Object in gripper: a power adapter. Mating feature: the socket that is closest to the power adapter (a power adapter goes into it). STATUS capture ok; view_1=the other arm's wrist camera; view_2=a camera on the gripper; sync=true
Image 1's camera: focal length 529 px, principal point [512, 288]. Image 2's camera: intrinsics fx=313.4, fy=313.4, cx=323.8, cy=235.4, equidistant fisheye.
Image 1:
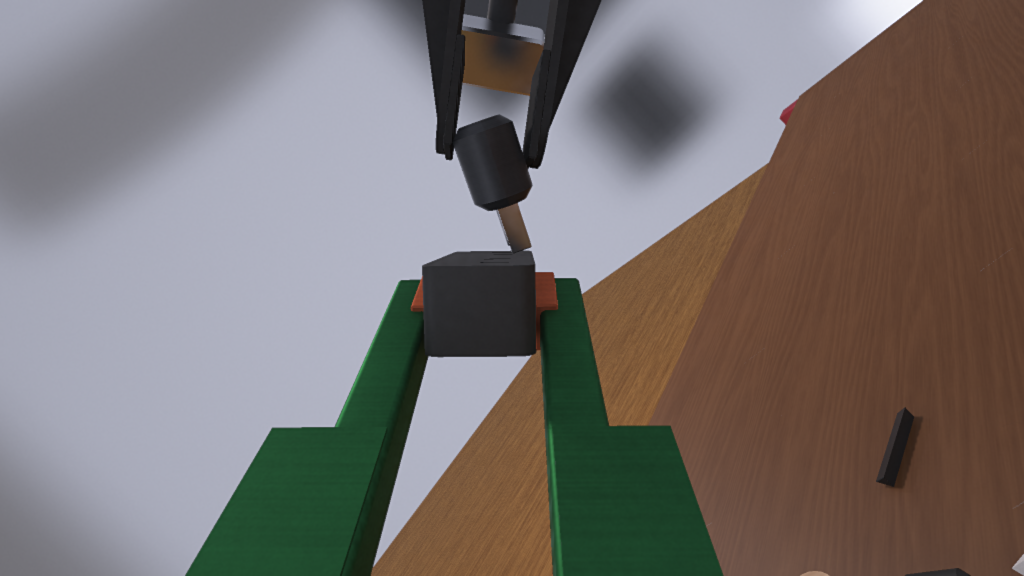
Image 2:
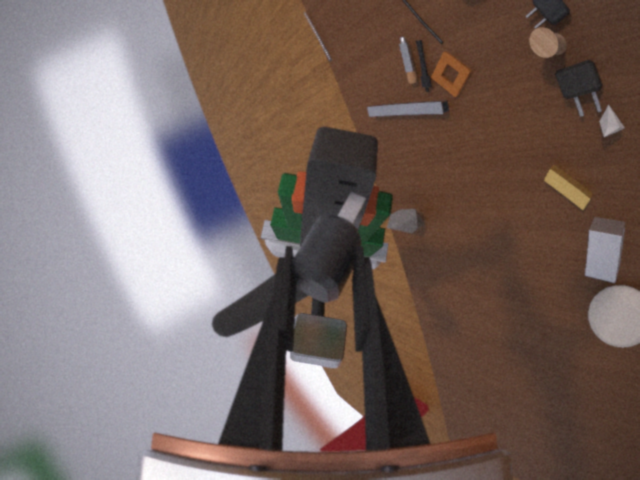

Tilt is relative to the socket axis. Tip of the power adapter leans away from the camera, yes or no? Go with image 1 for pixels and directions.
Yes
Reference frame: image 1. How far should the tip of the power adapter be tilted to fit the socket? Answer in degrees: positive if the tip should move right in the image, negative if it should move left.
-18°
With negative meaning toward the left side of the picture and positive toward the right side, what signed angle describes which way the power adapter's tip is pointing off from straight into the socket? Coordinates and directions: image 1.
+18°
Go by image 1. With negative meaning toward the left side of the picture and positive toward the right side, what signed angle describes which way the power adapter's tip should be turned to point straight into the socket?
-18°
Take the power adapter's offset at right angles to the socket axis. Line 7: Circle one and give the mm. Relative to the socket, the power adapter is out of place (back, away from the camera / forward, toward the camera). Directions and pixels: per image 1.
Forward, toward the camera, 2.2 mm
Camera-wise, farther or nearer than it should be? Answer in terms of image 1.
Nearer
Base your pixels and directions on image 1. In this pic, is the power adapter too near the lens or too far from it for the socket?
Too near
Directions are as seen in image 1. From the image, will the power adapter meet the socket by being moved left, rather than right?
Yes
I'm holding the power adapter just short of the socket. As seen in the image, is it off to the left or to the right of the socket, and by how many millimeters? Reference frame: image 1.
To the right, 5.8 mm
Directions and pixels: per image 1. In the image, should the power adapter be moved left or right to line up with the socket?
Left
